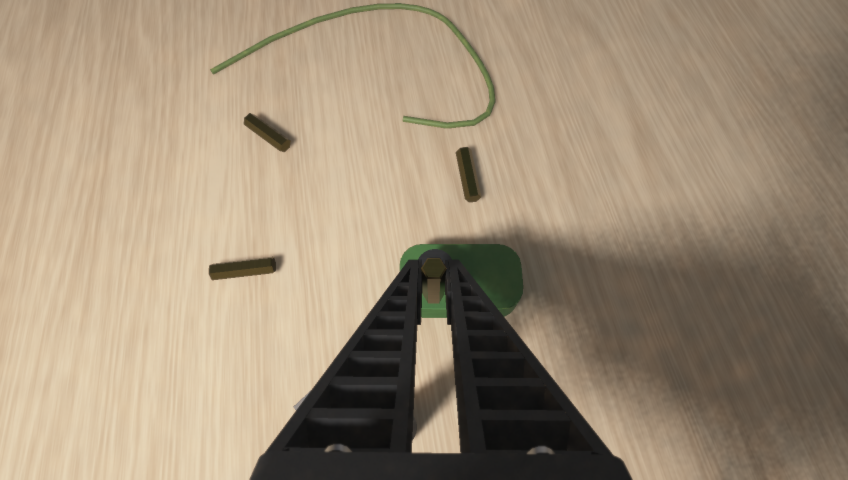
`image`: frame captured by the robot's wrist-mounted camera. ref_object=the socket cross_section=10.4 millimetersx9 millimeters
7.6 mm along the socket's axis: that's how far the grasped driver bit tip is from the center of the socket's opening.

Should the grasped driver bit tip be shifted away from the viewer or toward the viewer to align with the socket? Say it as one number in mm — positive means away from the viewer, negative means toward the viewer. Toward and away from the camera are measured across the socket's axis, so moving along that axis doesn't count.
16
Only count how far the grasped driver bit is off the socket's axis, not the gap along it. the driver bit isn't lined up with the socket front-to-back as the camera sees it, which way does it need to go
back, away from the camera
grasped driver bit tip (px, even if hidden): (433, 294)
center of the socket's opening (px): (435, 266)
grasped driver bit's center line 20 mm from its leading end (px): (433, 279)
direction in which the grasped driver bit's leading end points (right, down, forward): [0.03, 0.42, 0.91]
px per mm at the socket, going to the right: 2.1
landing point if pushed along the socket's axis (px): (433, 299)
